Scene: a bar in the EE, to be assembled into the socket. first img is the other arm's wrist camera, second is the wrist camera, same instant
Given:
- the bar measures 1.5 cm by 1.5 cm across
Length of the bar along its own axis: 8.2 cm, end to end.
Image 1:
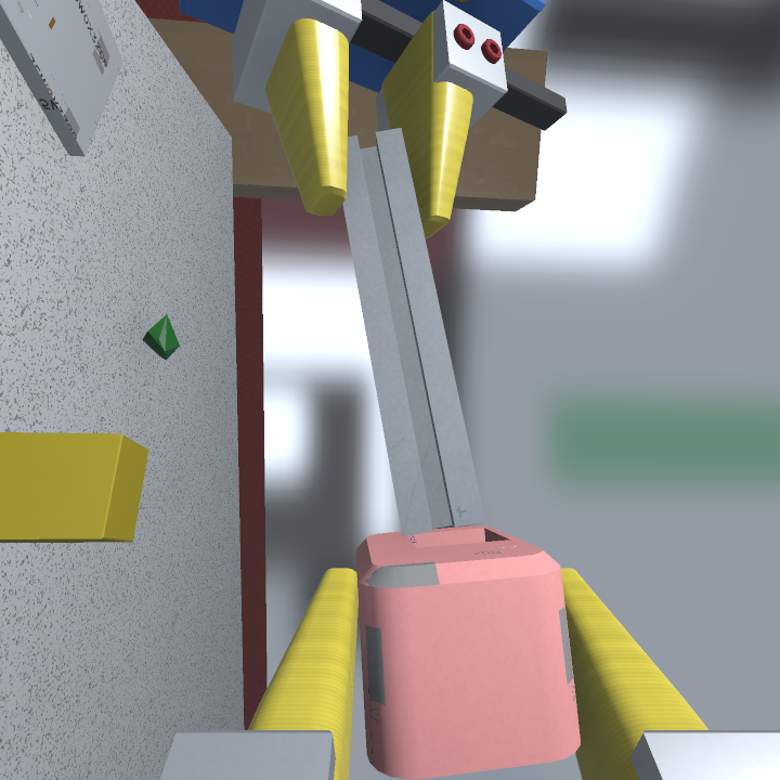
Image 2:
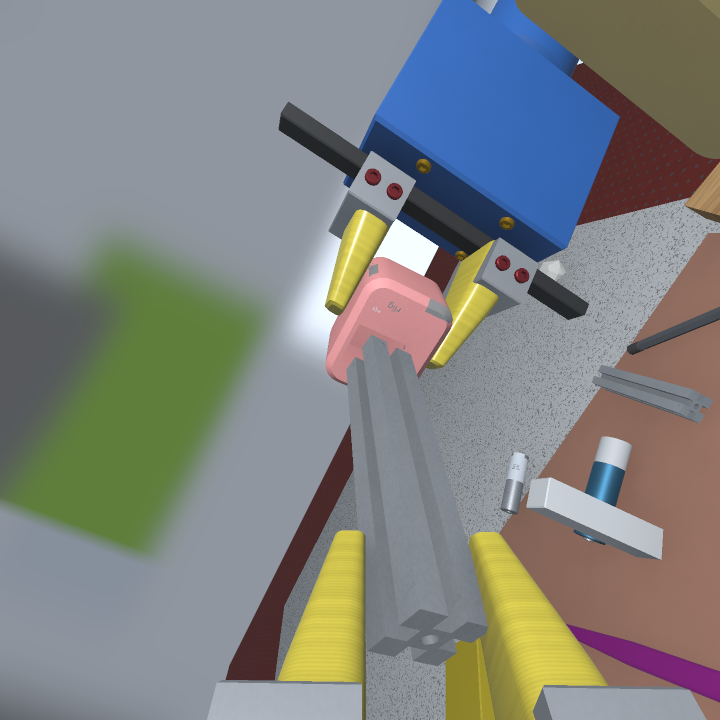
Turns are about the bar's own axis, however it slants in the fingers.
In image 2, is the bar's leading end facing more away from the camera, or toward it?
Away
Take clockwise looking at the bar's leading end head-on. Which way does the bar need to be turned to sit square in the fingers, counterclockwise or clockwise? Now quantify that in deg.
32° clockwise
